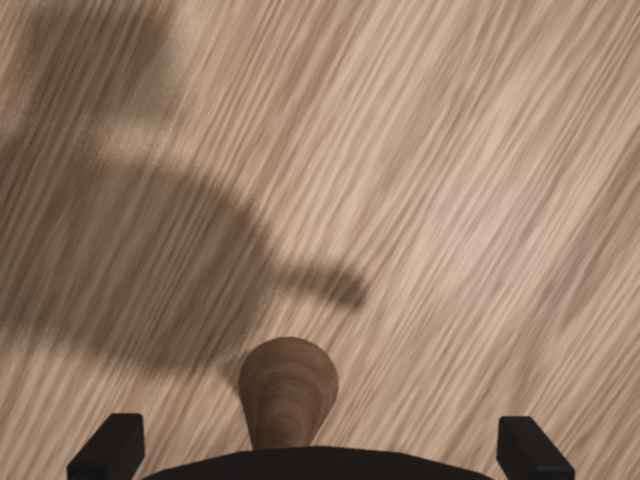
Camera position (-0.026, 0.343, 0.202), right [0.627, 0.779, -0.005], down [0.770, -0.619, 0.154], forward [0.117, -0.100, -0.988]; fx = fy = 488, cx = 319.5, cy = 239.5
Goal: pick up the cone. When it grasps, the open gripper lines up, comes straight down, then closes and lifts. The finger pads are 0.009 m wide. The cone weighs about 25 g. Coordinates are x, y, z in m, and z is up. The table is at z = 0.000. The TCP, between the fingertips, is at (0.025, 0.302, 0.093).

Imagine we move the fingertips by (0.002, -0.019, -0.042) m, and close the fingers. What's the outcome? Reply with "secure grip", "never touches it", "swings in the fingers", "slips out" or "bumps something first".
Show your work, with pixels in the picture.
Open fingertips: (152, 402) and (408, 404)
Their height above the table: 0.050 m
Way in: clear.
Between the pads: nothing. They close 0.005 m to the side of it.
Answer: never touches it

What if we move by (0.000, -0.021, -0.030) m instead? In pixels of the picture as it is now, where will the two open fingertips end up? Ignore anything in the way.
(128, 421) and (405, 423)

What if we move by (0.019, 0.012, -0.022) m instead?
(247, 414) and (541, 417)

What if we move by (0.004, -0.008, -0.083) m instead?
(209, 342) and (414, 344)

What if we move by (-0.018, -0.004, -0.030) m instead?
(129, 346) and (414, 348)
